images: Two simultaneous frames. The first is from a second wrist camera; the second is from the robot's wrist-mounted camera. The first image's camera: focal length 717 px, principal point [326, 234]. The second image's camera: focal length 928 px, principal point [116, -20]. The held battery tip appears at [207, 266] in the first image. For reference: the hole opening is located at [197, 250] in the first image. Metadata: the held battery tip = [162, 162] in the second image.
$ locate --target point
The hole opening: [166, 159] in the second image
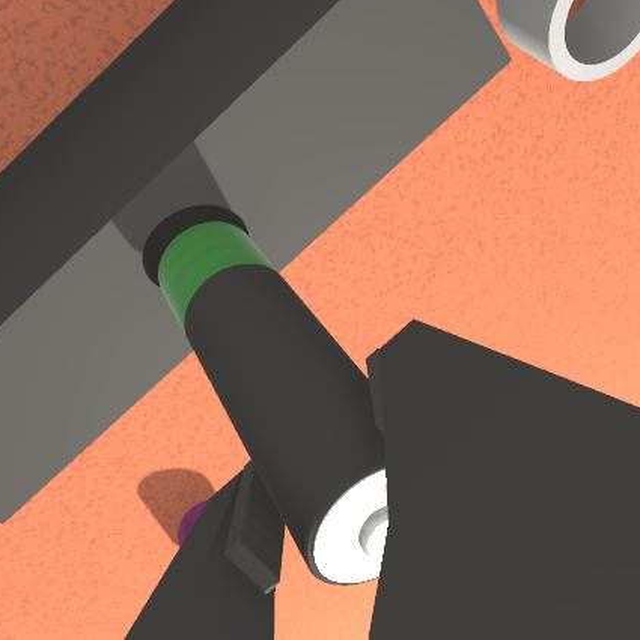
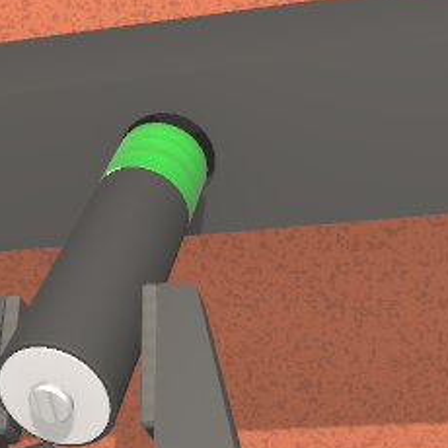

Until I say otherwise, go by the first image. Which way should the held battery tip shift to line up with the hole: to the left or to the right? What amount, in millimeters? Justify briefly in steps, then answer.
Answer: Tip at [207, 266], hole at [197, 250]
Gap along the axis ≈ 3.2 mm
Pushed straight in, it lands at [201, 253]
Its miss has a component of 2.6 px to the right
Scale that way ≈ 7.01 px/mm
Offset = 2.6 / 7.01 = 0.4 mm
Answer: left, 0.4 mm
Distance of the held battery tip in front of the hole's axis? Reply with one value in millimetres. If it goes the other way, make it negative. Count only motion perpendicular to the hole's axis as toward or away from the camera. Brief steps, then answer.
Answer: The first image: tip at [207, 266], hole at [197, 250]
The second image: tip at [162, 162], hole at [166, 159]
Let g be the gap along the axis, d the offset away from the first image's camera, and s the offset to the right in the first image
s ≈ 0.4 mm
In the first image it looks 2.7 mm out along the axis: 0.64 g + 0.77 d = 2.7
In the second image it looks 0.6 mm out along the axis: 0.41 g - 0.91 d + 0.04 s = 0.6
Solving: g = 3.2 mm, d = 0.8 mm
Answer: -0.8
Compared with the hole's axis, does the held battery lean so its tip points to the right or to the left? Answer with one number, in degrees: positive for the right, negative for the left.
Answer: -4
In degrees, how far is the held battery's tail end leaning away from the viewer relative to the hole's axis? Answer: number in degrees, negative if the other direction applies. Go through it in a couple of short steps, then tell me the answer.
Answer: If it were straight, the held battery would be seen about 41° from end-on
It's seen about 32° from end-on
Its tail end leans 41 - 32 = 9° toward the viewer, so its tip points away from the viewer
Answer: -9
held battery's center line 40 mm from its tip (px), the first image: [331, 449]
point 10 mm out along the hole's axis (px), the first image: [217, 293]
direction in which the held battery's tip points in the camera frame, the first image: [-0.43, -0.41, 0.80]
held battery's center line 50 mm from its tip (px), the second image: [53, 397]
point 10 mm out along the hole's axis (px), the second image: [158, 185]
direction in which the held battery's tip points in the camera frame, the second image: [0.28, -0.34, 0.90]
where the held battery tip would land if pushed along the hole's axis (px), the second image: [165, 154]
